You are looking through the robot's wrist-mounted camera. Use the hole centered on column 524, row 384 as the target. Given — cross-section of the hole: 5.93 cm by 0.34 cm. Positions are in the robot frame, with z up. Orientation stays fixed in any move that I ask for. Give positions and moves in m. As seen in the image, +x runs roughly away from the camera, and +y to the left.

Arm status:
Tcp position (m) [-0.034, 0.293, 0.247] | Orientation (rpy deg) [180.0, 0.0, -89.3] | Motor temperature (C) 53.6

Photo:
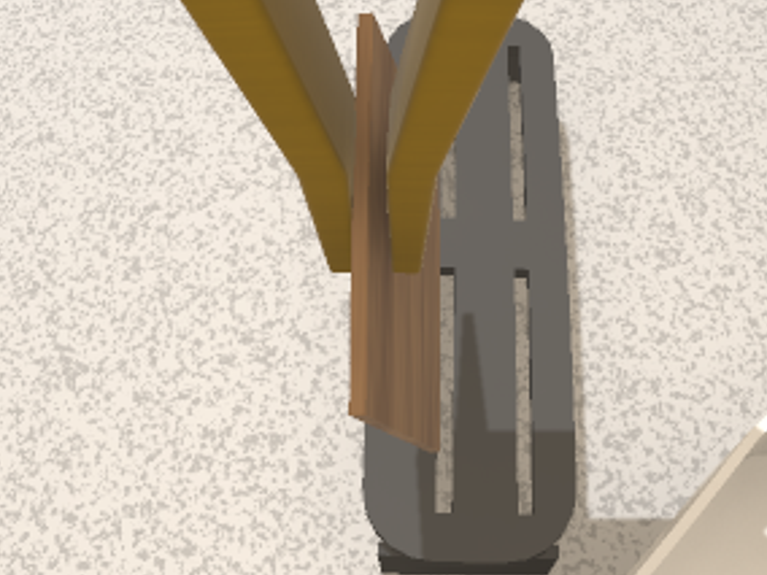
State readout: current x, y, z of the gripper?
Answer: [-0.034, 0.293, 0.247]

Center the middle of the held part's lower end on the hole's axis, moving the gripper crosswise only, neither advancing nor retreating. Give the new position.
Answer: [-0.040, 0.273, 0.247]
